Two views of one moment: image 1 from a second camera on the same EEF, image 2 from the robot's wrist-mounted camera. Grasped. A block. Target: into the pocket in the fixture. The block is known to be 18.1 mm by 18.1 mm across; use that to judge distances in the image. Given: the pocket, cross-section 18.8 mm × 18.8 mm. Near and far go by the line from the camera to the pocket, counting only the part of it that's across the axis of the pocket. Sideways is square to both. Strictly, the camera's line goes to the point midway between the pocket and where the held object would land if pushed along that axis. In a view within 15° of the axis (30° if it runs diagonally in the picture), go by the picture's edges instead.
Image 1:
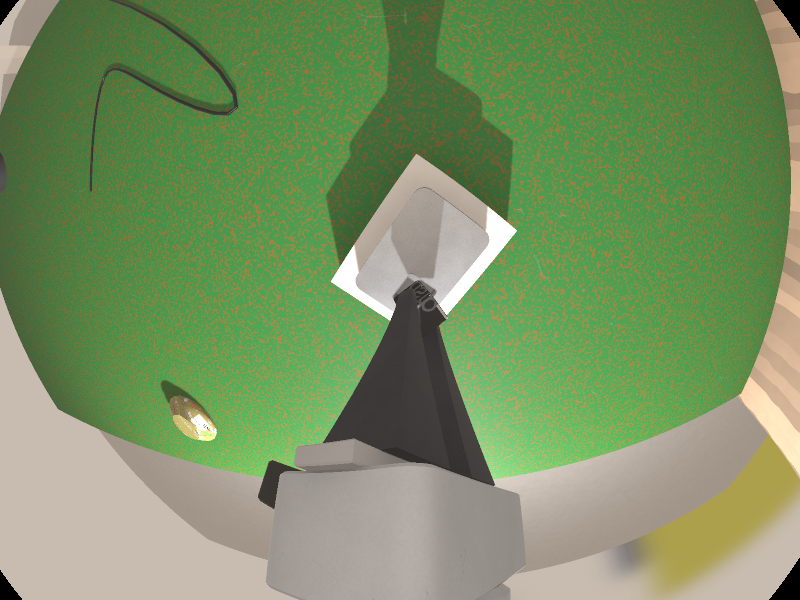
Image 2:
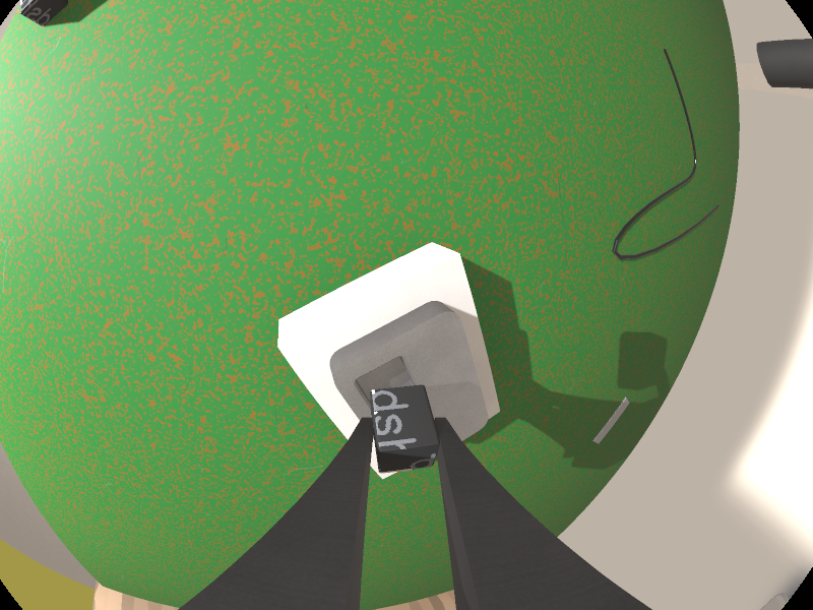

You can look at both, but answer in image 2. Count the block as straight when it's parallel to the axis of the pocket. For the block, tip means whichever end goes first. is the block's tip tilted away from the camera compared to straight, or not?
no
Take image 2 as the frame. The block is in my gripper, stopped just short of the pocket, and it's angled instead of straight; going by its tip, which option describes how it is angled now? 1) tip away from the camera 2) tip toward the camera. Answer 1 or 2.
2
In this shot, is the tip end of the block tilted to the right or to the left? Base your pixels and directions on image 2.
It's tilted to the right.
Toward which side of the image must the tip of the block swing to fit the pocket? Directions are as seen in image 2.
Left
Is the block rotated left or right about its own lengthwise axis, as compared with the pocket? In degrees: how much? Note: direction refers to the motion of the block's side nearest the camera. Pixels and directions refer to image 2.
right, 20°
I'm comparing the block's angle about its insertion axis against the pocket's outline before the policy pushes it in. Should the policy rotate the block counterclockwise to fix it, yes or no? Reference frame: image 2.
Yes.
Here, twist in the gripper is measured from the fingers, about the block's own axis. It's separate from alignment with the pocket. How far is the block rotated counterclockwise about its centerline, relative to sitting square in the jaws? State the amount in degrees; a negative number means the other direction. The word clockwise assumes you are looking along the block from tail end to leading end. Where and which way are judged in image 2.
-2
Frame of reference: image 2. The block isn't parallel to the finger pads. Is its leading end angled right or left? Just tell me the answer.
left
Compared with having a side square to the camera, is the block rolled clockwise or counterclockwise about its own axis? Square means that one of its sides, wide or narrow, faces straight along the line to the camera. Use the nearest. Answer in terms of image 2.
clockwise
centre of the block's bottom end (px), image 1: (414, 300)
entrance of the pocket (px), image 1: (414, 294)
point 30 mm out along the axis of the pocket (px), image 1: (411, 317)
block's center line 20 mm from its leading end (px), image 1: (424, 315)
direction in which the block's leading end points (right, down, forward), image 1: [-0.22, -0.39, 0.90]
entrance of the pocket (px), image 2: (388, 386)
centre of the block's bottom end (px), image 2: (396, 402)
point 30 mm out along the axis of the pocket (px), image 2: (420, 443)
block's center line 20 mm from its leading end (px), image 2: (406, 453)
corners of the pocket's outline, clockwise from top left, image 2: (354, 381), (401, 356), (418, 391), (376, 414)
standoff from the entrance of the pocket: 9.1 mm
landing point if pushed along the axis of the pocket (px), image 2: (388, 387)
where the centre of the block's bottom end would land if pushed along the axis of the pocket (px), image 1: (414, 293)
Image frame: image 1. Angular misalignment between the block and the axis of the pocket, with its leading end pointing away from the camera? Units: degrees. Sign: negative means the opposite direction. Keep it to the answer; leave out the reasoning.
2
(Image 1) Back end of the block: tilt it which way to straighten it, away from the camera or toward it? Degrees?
Away from the camera, 2°
